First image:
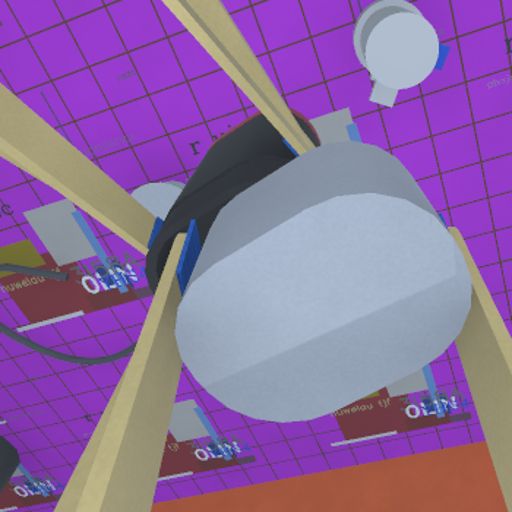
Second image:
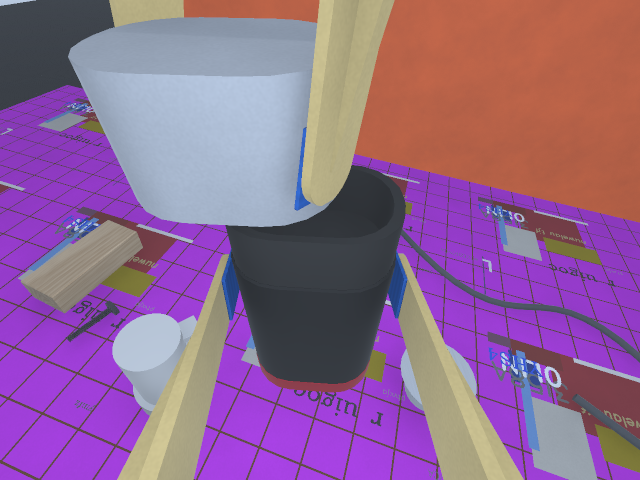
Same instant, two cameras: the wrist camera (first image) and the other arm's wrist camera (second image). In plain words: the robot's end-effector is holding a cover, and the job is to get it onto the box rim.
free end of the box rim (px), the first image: (238, 261)
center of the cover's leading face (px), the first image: (316, 238)
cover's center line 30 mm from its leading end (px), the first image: (321, 306)
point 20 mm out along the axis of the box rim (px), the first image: (228, 304)
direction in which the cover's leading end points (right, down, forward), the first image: [-0.03, -0.40, 0.92]
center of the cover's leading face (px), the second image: (241, 177)
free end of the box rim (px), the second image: (313, 197)
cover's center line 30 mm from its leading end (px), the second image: (219, 63)
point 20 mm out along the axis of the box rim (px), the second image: (313, 130)
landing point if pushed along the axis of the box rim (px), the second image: (242, 184)
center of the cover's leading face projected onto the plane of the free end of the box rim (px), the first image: (316, 234)

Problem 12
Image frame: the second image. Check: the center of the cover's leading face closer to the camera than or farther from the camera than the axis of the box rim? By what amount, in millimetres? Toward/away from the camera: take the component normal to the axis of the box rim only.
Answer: farther, 9 mm

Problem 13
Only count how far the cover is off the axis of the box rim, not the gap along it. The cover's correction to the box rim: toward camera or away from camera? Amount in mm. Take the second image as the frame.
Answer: Toward camera, 9 mm.

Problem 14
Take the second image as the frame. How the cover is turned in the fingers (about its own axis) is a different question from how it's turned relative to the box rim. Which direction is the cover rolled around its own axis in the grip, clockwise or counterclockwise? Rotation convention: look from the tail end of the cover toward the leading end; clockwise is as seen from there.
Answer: counterclockwise

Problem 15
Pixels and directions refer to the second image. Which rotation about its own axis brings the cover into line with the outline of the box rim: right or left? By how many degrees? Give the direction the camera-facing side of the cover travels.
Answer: left, 0.1°
